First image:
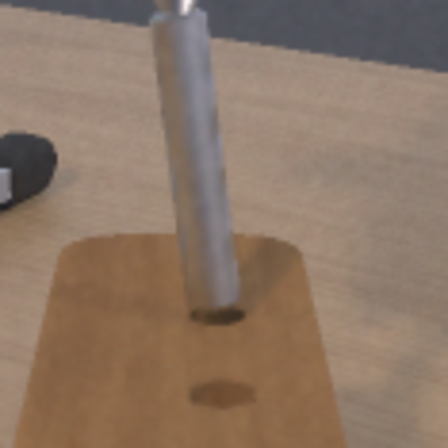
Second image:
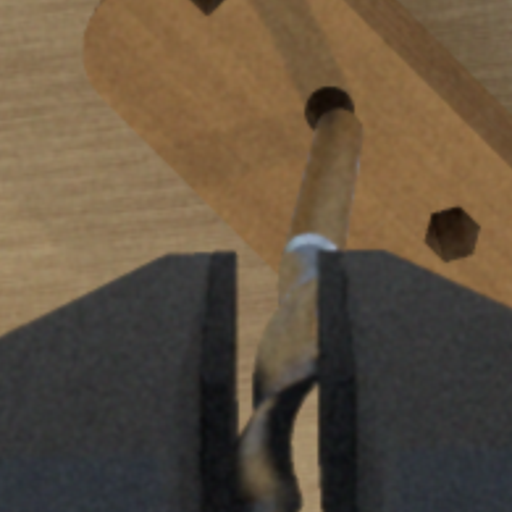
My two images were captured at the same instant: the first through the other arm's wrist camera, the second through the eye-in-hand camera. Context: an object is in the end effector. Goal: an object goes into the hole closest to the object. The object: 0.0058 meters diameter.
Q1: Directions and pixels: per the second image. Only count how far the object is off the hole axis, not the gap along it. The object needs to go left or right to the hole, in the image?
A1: Left
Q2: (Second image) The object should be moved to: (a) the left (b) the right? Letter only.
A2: a
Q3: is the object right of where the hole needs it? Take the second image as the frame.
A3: yes
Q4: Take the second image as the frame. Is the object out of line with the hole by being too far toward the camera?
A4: No
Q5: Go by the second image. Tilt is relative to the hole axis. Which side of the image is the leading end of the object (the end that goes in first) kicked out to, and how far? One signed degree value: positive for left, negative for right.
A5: -9°
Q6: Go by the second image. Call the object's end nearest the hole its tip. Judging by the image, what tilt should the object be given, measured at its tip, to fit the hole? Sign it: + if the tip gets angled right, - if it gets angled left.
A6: -9°
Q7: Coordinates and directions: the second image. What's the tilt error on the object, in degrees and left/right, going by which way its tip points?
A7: 9° right
